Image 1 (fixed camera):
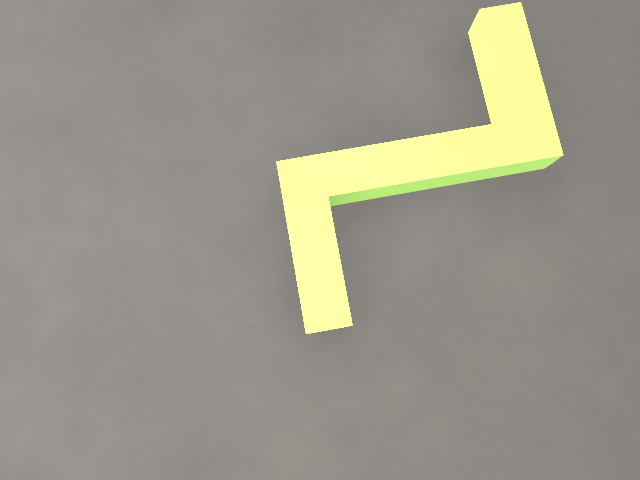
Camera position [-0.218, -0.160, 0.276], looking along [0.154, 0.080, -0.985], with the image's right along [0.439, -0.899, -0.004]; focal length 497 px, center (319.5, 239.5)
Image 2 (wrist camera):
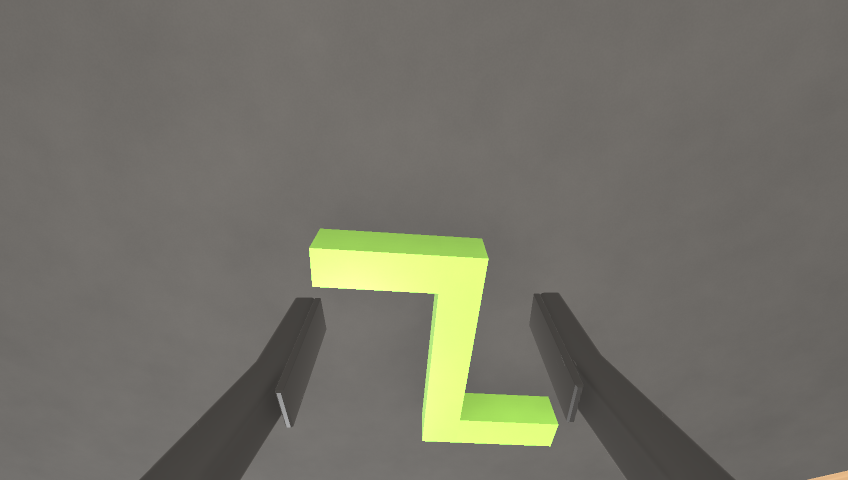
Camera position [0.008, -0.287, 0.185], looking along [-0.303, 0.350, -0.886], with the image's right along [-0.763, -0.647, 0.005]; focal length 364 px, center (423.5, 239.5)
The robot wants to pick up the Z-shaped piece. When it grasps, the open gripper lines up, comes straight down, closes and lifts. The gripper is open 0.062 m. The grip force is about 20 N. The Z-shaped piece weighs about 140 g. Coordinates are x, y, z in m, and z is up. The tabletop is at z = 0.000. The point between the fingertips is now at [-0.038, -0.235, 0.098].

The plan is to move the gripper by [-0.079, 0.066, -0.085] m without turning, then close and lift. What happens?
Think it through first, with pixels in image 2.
Open fingertips: [402, 354] and [500, 352]
Their height above the table: 0.013 m
Way in: clear.
The fingers overlap it by 0.010 m from their tips.
Width at the pads: 0.024 m
Once gripped, the pads press on it about 5° from head-on.
Weight: about 140 g
Center of mass: [449, 350], 0.001 m horizontally from the middle of where it's gripped
The pads can hold that.
Answer: It's held firmly, and lifts cleanly.
